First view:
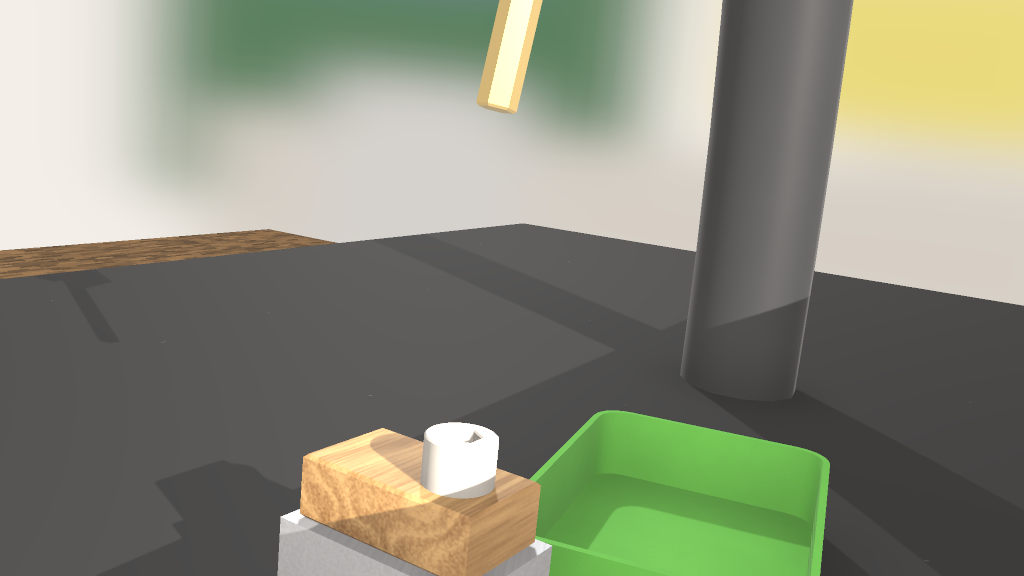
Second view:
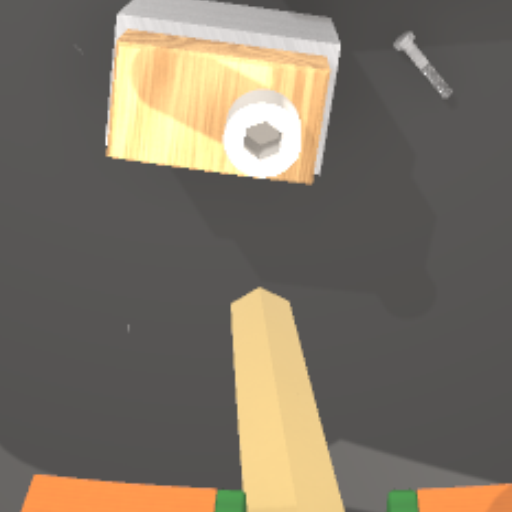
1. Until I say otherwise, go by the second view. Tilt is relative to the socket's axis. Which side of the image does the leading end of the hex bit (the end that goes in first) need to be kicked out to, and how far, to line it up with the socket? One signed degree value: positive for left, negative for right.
-4°
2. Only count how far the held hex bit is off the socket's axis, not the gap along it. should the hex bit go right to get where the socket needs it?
no
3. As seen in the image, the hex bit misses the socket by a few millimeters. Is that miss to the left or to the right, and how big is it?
To the right, 0.7 mm
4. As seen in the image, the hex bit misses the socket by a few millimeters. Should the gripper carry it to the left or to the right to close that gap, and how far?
To the left, 0.7 mm
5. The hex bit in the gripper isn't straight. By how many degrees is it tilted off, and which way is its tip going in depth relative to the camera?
9°, tip away from the camera
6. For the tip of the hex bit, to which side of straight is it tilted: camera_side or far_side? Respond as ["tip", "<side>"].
["tip", "far_side"]
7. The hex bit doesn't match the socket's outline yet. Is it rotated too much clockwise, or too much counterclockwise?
It's rotated too much counterclockwise.
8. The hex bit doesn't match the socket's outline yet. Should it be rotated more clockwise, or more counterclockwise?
It should be rotated more clockwise.
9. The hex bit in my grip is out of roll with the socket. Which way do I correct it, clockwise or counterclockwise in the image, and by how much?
Clockwise, by 9°.
